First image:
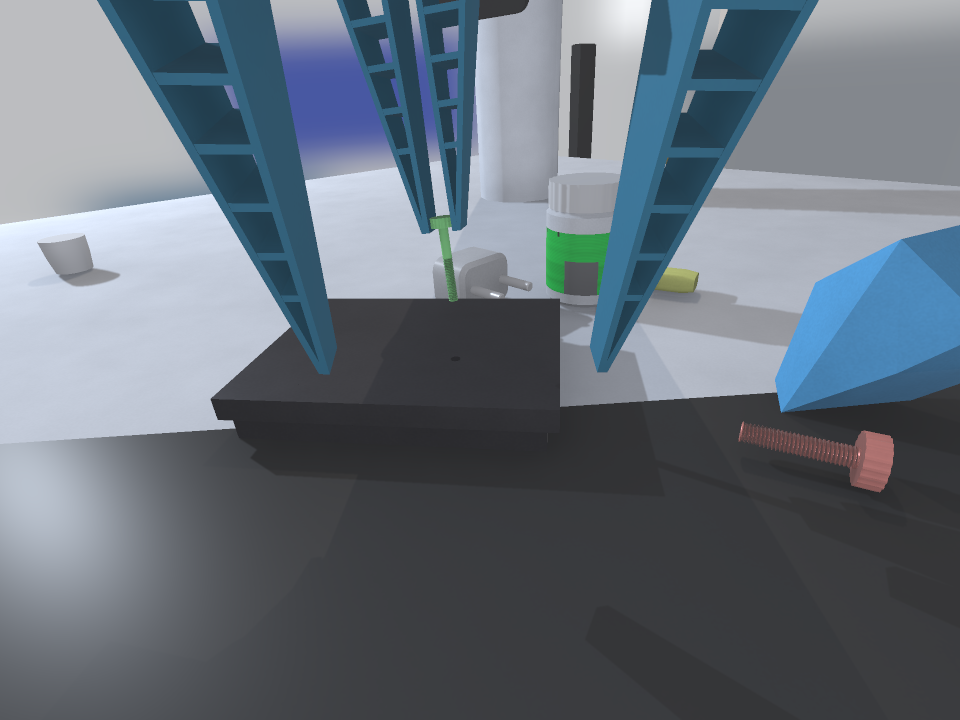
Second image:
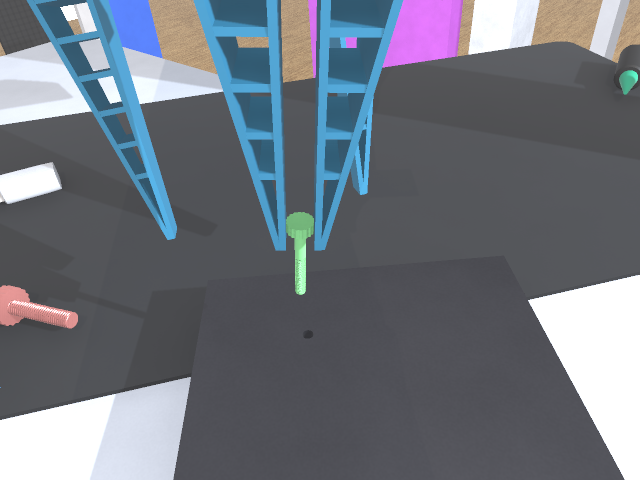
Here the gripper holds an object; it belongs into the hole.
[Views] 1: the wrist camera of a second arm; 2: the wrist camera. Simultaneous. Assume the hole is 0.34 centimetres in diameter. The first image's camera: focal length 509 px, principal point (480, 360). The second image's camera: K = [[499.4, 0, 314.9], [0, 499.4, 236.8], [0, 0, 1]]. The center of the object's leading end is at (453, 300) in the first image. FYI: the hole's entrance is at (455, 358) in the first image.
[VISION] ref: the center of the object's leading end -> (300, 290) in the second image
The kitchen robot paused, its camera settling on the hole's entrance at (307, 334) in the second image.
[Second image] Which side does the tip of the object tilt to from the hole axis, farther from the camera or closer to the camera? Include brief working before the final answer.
If it were straight, the object would be seen about 46° from end-on
It's seen about 42° from end-on
Its rear end leans 46 - 42 = 4° closer to the camera, so its tip points farther from the camera
So: Farther

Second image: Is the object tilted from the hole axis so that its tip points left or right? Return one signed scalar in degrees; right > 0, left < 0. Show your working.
Tip at (300, 290)
20 mm back along its center line: (300, 238)
If it were straight, that would be at (294, 234)
The difference has a component of 5.8 px right
At about 3.91 px/mm, that's 5.8 / 3.91 = 1.5 mm
Its rear end leans asin(1.5 / 20) = 4° that way, so its tip points left
So: -4

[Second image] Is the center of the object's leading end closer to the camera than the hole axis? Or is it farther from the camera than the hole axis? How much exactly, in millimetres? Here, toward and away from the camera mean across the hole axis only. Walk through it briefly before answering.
The second image: tip at (300, 290), hole at (307, 334)
The first image: tip at (453, 300), hole at (455, 358)
Let g be the gap along the axis, d the offset away from the second image's camera, and s the offset to the right in the second image
s ≈ -0.7 mm
In the second image it looks 12.2 mm out along the axis: 0.66 g + 0.75 d = 12.2
In the first image it looks 18.6 mm out along the axis: 0.89 g - 0.46 d + 0.08 s = 18.6
Solving: g = 20.2 mm, d = -1.5 mm
So: 1.5 mm closer
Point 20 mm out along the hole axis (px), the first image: (450, 302)
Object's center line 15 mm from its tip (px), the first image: (446, 253)
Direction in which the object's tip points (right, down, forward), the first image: [0.12, 0.91, 0.39]
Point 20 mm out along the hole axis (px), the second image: (302, 287)
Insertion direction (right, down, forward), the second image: [0.07, 0.78, 0.62]
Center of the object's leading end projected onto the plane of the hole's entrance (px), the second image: (306, 338)
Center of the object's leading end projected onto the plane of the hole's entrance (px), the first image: (458, 356)

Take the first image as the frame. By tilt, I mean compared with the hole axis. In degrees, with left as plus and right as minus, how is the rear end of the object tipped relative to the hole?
+3°

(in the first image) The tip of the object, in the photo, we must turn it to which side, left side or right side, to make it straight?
left
